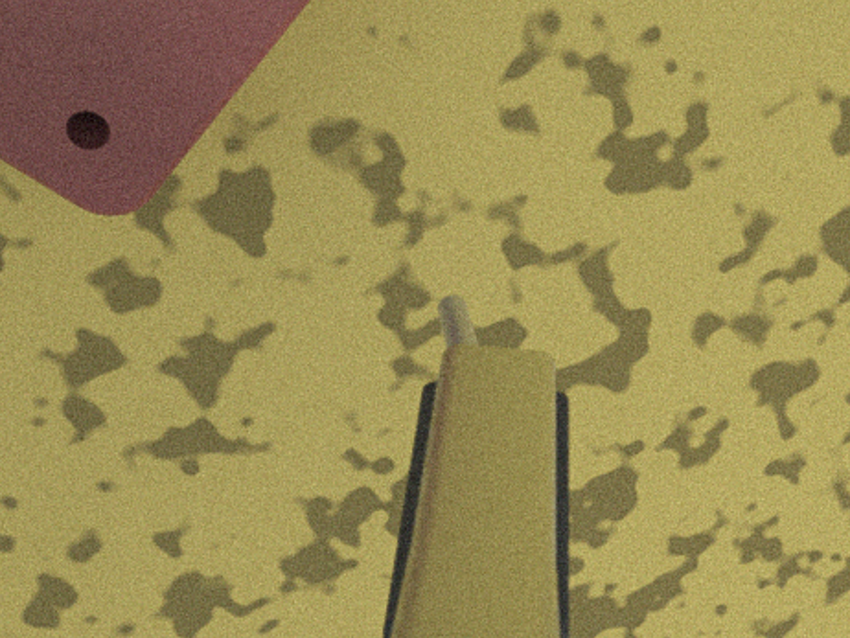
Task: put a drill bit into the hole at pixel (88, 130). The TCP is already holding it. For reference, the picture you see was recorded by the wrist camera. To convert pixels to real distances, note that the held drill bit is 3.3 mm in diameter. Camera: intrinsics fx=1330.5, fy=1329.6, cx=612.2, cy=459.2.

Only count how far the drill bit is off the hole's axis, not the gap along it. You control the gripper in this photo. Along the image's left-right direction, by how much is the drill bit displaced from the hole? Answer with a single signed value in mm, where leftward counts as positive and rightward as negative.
-36.0 mm
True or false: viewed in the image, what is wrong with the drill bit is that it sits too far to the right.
True
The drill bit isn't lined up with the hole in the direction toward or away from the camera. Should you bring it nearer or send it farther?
Nearer
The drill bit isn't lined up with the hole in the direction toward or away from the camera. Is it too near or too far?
Too far
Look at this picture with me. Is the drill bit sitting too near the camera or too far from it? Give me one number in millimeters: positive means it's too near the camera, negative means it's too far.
-12.8 mm
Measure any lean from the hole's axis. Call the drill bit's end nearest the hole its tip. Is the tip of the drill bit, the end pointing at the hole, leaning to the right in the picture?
Yes
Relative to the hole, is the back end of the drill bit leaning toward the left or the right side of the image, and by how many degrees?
Toward the left side, 3 degrees
